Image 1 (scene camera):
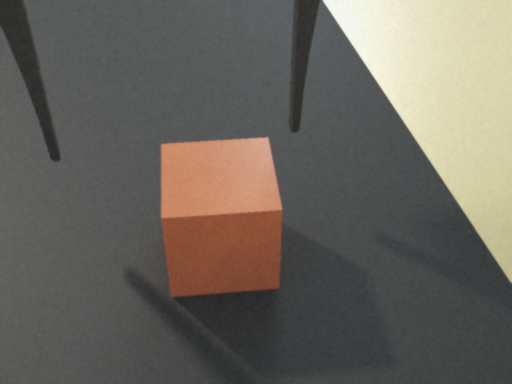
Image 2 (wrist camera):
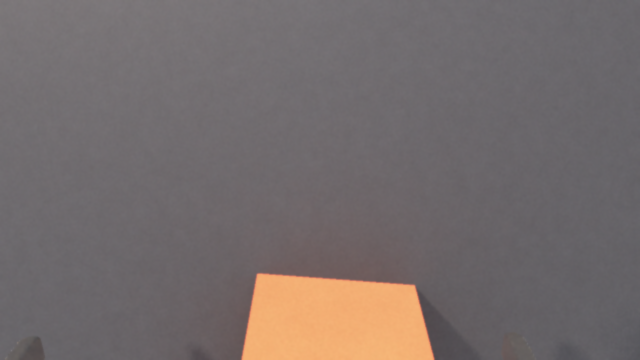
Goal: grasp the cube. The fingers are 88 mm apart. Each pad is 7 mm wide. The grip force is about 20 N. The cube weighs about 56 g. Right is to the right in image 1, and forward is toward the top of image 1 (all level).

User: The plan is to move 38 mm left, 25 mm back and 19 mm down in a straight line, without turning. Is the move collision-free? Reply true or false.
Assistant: false
